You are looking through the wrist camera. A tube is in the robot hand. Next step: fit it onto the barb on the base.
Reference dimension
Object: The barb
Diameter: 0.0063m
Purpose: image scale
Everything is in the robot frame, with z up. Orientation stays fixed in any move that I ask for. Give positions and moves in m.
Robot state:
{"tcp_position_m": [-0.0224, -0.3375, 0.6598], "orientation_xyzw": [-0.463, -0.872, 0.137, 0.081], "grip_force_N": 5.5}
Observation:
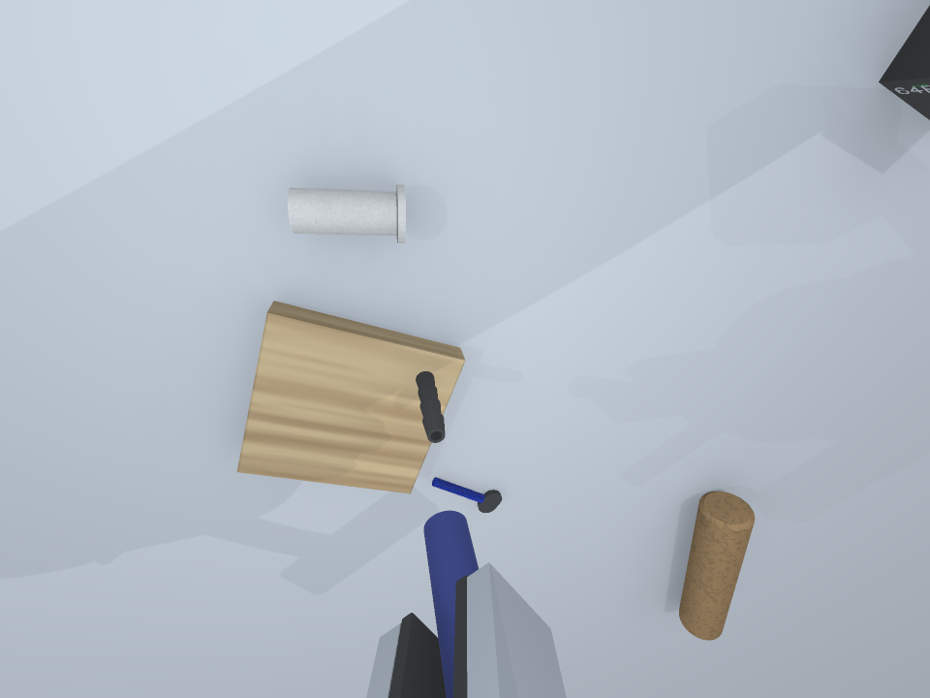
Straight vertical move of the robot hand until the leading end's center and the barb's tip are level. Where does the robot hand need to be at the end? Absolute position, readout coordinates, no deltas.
[-0.0224, -0.3375, 0.6307]
